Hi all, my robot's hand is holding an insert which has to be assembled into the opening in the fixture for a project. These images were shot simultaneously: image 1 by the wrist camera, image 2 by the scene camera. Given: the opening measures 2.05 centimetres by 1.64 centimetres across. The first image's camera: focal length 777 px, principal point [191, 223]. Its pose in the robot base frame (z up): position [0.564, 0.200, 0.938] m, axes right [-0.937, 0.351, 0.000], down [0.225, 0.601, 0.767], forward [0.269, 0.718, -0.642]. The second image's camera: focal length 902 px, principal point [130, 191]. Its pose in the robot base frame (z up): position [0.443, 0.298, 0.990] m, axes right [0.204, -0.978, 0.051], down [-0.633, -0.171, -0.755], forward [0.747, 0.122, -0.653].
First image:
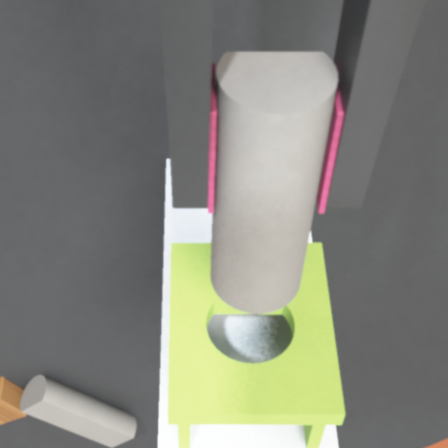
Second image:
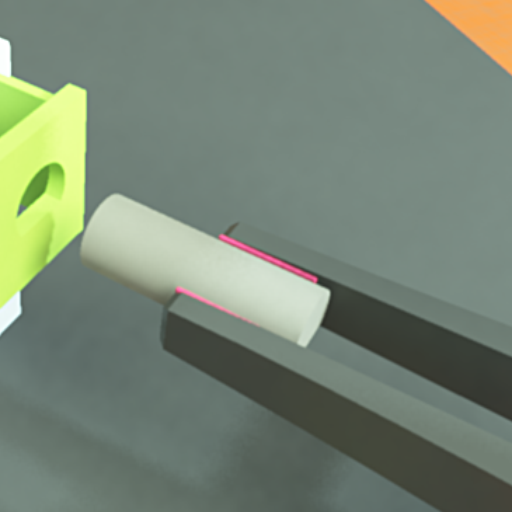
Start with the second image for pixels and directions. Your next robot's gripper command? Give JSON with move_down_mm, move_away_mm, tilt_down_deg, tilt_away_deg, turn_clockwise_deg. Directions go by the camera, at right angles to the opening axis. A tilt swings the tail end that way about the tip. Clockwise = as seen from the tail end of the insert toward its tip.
{"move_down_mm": -0.2, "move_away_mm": -0.2, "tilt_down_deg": 0, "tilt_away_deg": 0, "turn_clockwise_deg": 0}
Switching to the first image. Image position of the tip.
[255, 276]
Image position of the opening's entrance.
[250, 324]
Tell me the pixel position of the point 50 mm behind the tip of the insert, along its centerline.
[274, 95]
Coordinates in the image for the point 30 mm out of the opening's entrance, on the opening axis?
[259, 243]
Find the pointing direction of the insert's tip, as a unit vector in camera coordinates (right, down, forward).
[0.00, 0.64, 0.77]
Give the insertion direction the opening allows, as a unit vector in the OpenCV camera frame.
[0.00, 0.64, 0.77]
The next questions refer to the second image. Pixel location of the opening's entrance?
[41, 200]
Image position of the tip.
[102, 230]
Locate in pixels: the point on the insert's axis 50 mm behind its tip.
[291, 320]
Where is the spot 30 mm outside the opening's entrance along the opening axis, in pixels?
[143, 249]
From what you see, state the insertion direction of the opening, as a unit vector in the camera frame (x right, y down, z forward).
[-0.84, -0.38, 0.38]
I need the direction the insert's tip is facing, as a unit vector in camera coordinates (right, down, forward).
[-0.84, -0.38, 0.38]
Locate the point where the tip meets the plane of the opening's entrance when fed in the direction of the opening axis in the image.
[41, 201]
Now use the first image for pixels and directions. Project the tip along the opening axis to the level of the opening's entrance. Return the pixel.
[250, 323]
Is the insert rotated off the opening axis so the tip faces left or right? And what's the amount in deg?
0 deg
